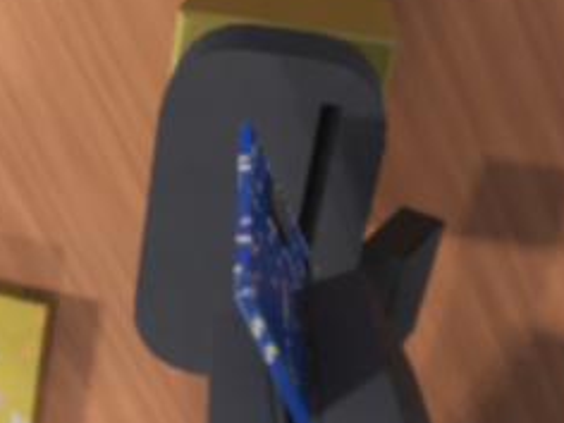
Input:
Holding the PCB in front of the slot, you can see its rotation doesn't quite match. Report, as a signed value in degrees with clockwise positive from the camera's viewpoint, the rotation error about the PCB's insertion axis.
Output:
-32.1 degrees

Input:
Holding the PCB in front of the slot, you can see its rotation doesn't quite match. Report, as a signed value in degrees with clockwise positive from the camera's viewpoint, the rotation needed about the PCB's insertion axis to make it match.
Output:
+32.1 degrees

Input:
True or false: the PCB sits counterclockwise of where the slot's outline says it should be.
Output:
True.

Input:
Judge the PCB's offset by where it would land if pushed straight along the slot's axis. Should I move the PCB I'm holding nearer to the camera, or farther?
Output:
I should move it farther.

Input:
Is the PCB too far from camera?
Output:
No

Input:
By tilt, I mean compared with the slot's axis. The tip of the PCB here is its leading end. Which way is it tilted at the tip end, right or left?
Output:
left

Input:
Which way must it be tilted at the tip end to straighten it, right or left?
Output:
right

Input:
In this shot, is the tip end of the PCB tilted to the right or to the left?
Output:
It's tilted to the left.
